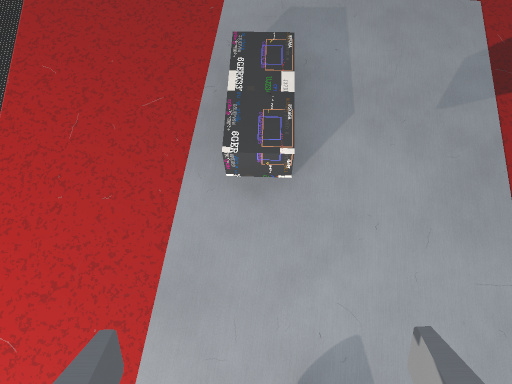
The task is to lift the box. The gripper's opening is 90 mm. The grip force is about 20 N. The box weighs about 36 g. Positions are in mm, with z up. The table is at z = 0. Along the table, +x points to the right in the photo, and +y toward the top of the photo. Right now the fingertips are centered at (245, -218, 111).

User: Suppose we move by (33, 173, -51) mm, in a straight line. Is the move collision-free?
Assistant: Yes.
